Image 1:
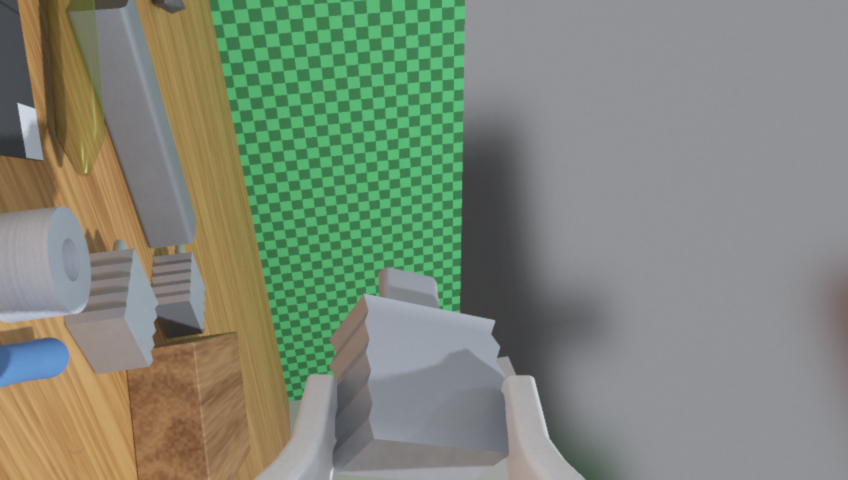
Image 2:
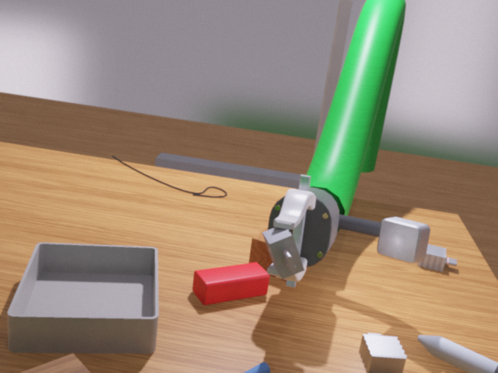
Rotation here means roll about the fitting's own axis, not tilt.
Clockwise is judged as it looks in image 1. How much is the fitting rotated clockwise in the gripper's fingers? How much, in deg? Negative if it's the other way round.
27

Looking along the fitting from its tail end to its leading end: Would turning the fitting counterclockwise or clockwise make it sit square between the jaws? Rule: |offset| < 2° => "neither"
counterclockwise

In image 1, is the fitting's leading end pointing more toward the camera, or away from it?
away
